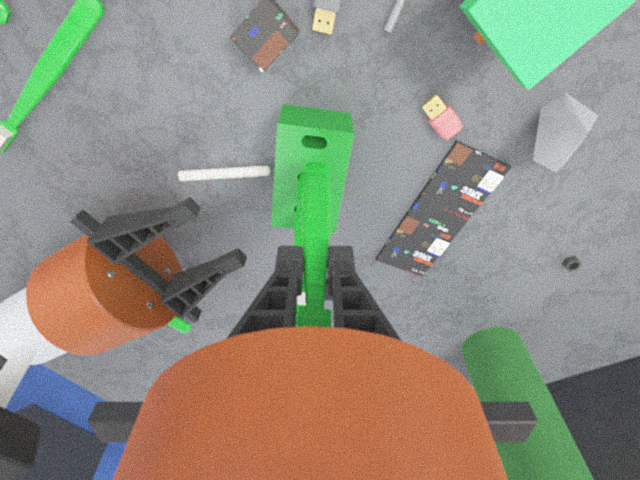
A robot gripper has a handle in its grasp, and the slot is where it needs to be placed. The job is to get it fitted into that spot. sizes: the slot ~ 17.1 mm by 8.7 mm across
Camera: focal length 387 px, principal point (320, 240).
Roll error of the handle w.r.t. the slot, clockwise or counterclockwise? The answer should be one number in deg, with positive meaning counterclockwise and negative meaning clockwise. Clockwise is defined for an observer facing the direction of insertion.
-1

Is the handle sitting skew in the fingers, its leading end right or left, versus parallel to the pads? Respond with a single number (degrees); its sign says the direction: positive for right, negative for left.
0

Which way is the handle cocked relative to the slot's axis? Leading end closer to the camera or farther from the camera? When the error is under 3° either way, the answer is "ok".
ok

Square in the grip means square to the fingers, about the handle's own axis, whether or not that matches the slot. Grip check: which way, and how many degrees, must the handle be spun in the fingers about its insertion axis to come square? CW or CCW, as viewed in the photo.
CCW 9°

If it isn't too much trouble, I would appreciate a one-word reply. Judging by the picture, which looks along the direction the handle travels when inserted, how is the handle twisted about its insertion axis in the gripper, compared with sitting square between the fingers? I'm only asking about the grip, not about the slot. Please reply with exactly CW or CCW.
CW

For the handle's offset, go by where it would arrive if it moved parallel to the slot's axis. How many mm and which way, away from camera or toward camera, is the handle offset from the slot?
3.5 mm away from the camera.

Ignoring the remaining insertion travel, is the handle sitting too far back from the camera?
Yes.
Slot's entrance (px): (314, 142)
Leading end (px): (316, 164)
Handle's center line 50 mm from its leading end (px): (316, 208)
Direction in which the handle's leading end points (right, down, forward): [0.00, -0.59, 0.81]
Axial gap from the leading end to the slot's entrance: 24.8 mm
